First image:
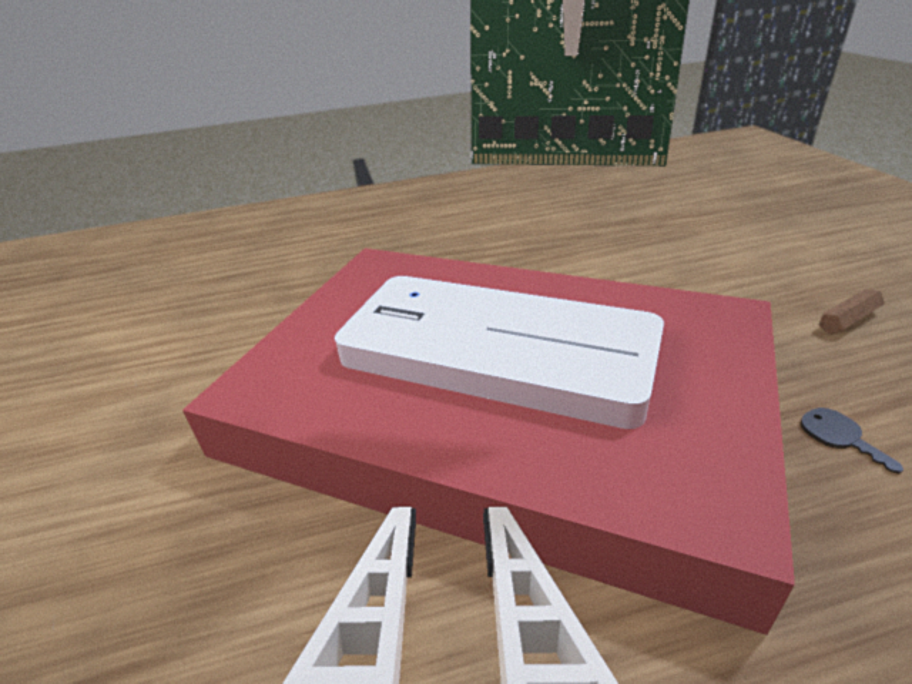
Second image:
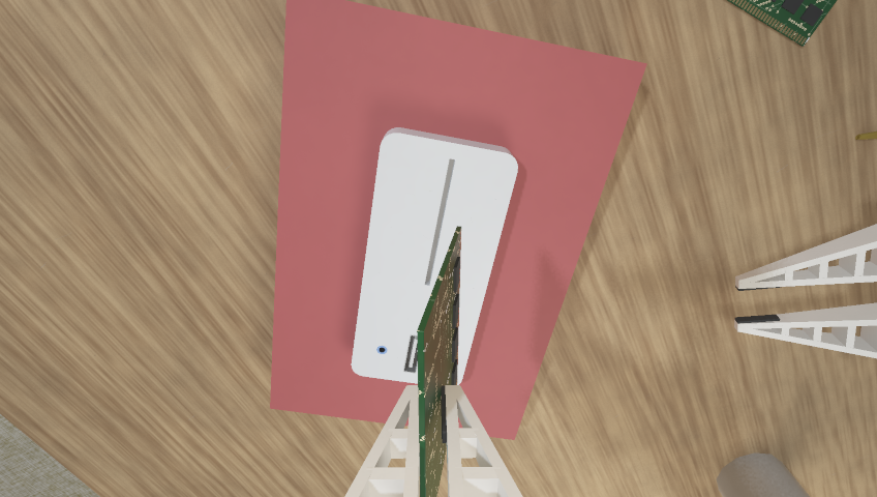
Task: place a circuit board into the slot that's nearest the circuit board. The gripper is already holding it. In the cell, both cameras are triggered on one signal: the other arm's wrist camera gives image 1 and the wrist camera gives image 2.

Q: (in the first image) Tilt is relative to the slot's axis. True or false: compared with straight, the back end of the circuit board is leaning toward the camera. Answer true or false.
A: false
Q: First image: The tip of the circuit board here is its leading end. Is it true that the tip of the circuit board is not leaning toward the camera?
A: No
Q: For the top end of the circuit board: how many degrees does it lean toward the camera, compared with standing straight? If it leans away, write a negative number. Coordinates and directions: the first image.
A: -10.8°
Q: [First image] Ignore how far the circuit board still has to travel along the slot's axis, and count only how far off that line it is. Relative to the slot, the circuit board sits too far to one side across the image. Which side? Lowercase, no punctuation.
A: left
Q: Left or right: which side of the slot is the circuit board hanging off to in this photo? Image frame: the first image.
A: left
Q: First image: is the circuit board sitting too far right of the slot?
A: no
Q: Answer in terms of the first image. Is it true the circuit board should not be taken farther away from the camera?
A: No
